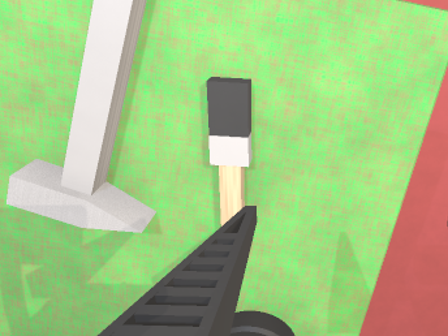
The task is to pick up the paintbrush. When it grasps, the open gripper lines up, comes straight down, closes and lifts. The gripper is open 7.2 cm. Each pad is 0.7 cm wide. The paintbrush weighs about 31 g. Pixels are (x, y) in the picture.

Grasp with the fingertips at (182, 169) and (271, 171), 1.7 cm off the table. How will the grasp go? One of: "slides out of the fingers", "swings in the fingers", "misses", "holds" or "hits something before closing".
misses
